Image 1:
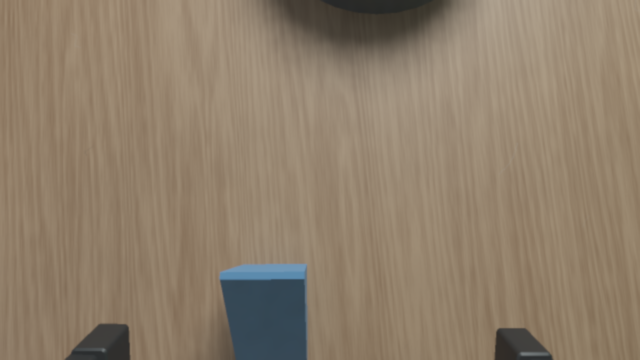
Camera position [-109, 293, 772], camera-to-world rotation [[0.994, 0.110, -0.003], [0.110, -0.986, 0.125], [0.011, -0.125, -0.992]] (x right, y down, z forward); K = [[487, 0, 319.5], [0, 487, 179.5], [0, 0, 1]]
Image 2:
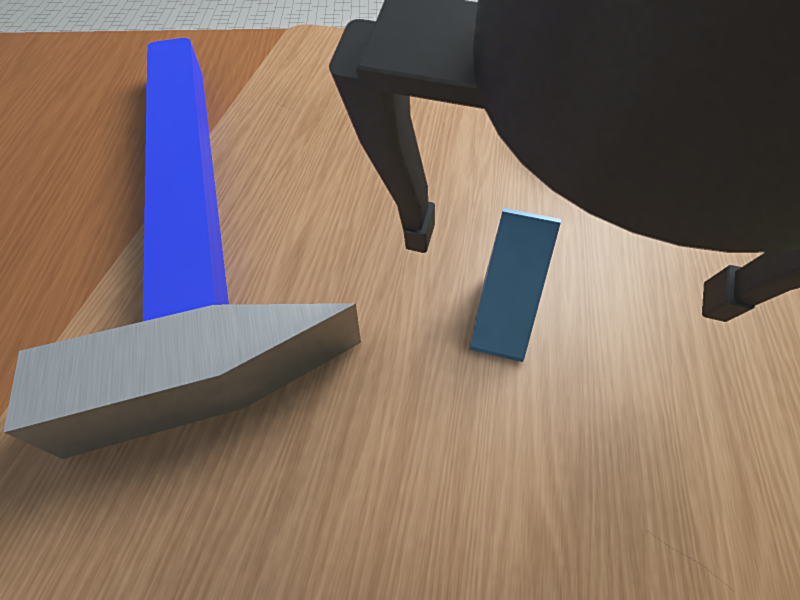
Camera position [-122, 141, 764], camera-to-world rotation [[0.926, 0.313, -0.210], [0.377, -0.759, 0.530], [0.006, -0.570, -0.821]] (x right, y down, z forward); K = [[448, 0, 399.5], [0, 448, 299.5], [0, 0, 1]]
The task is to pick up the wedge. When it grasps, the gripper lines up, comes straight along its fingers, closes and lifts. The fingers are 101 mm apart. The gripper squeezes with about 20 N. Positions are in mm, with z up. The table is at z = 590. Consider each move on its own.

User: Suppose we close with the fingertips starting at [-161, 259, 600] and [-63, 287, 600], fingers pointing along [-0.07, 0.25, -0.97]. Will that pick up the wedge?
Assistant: Yes.

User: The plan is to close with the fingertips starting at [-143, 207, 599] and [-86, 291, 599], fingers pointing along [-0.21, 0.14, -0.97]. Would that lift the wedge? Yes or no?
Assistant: No

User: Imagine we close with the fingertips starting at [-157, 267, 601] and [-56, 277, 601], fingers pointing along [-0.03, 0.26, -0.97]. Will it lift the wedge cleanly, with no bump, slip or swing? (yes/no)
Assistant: yes

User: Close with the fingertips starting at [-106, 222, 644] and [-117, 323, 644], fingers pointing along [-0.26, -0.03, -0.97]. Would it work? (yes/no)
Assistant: no

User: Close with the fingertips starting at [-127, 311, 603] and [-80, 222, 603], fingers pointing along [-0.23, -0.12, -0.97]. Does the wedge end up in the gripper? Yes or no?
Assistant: No

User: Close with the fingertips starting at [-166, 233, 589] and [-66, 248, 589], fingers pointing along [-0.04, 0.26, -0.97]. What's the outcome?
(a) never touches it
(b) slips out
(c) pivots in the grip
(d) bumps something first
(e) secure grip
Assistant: d
